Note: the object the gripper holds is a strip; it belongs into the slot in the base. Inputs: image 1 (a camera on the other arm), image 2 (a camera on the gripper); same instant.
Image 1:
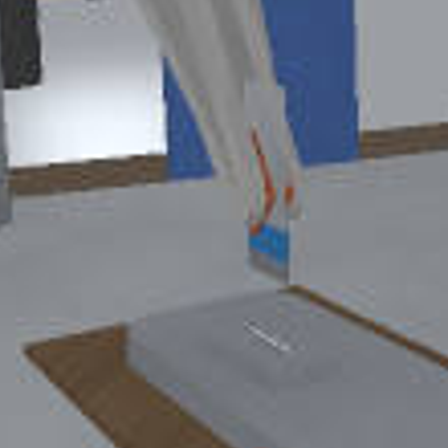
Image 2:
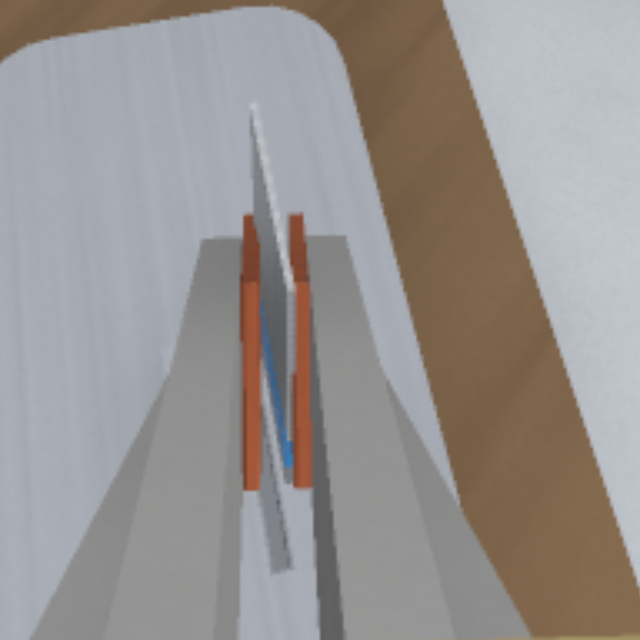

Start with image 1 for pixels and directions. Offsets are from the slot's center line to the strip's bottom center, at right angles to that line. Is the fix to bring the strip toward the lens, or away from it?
Away from the lens, 2 mm.
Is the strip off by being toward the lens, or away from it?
Toward the lens, 2 mm.
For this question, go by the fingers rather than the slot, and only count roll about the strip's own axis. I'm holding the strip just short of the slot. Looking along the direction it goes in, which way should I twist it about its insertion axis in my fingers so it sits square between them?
Clockwise
